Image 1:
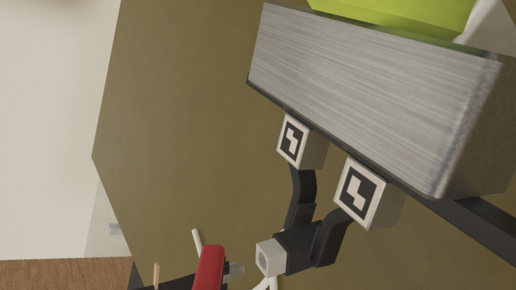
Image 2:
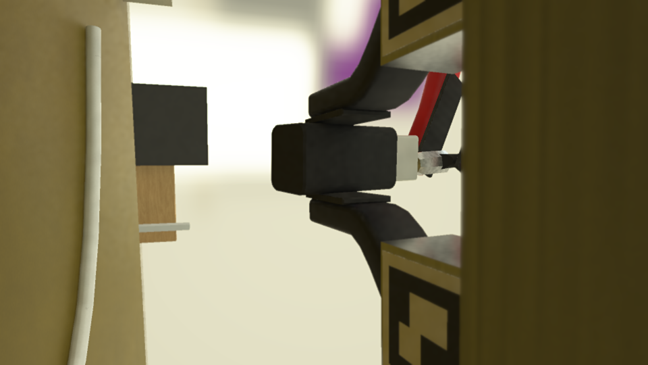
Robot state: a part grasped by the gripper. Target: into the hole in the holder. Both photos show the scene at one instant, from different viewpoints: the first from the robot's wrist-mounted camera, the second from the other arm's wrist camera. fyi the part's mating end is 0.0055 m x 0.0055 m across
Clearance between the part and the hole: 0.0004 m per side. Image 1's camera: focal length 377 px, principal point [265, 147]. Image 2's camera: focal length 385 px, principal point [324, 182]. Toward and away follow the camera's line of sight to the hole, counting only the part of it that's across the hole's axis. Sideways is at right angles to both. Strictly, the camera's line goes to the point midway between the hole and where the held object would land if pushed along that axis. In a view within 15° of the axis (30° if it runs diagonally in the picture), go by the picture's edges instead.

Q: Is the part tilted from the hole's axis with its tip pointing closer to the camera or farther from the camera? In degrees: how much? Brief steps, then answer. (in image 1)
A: If it were straight, the part would be seen about 71° from end-on
It's seen about 66° from end-on
Its back end leans 71 - 66 = 5° closer to the camera, so its tip points farther from the camera
Final answer: farther, 5°

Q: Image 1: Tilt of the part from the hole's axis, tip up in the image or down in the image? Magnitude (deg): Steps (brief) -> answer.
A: Tip at [242, 269]
20 mm back along its center line: [188, 285]
If it were straight, that would be at [187, 287]
The difference has a component of 1.4 px up in the image
At about 3.13 px/mm, that's 1.4 / 3.13 = 0.4 mm
Its back end leans asin(0.4 / 20) = 1° that way, so its tip points down in the image
Final answer: down, 1°

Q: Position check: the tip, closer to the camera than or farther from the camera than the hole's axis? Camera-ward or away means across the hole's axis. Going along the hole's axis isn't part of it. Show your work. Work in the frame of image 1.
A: Image 1: tip at [242, 269], hole at [261, 260]
Image 2: tip at [414, 164], hole at [401, 157]
Let g be the gap along the axis, d the offset away from image 1's camera, and s the offset downward in image 1
s ≈ 0.5 mm
In image 1 it looks 7.5 mm out along the axis: 0.93 g + 0.37 d = 7.5
In image 2 it looks 3.1 mm out along the axis: 0.7 g - 0.52 d - 0.49 s = 3.1
Solving: g = 6.9 mm, d = 2.9 mm
Final answer: farther
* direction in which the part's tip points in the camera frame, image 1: [0.85, -0.10, 0.52]
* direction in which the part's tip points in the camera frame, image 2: [-0.87, 0.09, -0.49]
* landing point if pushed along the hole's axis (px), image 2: [393, 164]
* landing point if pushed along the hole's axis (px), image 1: [259, 263]

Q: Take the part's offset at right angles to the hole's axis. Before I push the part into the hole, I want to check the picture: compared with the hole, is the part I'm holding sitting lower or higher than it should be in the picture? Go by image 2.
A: lower

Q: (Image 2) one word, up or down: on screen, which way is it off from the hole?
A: down
